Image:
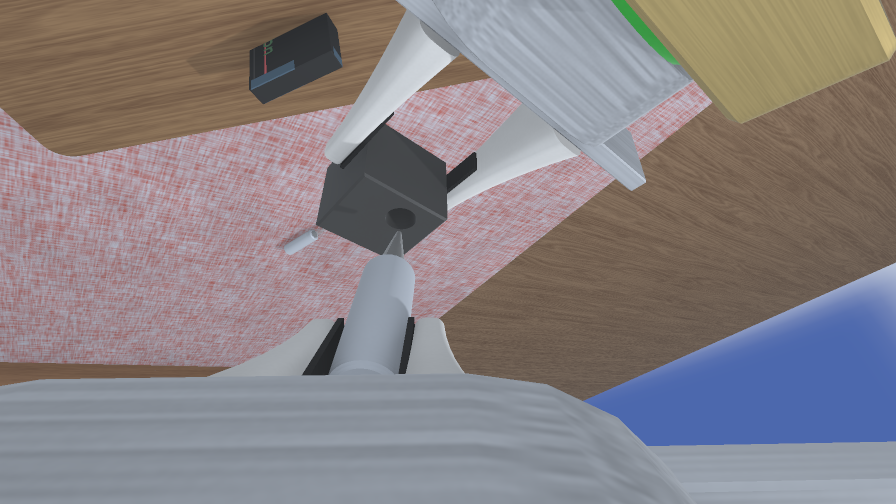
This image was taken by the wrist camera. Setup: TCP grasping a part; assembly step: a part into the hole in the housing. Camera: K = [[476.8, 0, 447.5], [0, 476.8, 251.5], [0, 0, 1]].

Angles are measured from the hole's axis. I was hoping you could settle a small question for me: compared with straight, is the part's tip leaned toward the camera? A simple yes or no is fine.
No
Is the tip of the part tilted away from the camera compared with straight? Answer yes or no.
yes
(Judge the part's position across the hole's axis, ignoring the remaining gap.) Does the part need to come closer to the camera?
No.
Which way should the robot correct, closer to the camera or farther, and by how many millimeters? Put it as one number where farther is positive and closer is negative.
+2 mm
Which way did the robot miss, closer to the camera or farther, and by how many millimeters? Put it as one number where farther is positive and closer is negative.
-2 mm
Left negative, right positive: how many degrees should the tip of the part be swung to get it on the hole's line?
-4°
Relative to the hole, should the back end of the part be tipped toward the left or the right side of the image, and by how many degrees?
Toward the right side, 4 degrees
